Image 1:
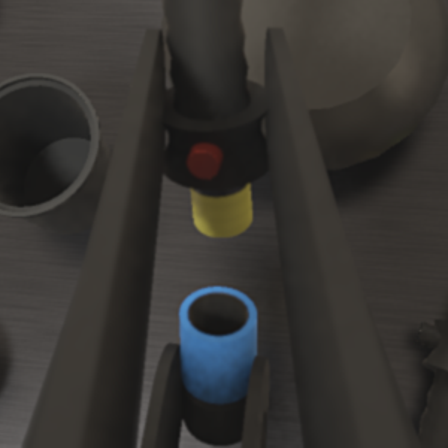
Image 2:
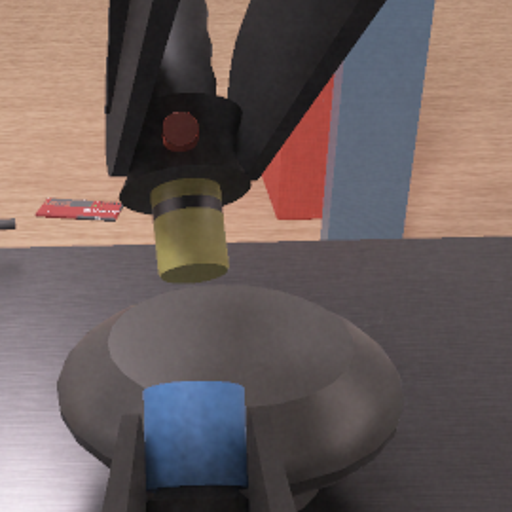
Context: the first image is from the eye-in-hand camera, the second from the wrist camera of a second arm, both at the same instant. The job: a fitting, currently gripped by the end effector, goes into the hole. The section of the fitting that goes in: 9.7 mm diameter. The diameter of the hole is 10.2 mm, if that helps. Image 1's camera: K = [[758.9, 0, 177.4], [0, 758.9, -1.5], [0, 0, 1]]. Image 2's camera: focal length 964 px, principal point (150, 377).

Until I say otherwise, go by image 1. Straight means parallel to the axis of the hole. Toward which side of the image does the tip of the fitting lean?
Right

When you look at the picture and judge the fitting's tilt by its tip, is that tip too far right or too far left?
The tip is too far right.

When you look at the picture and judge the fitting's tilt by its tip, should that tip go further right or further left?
The tip should go further left.

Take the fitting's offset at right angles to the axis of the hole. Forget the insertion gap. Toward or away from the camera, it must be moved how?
Toward the camera

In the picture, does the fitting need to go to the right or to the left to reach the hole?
It needs to go to the left.

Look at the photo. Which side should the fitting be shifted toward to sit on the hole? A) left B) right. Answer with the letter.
A
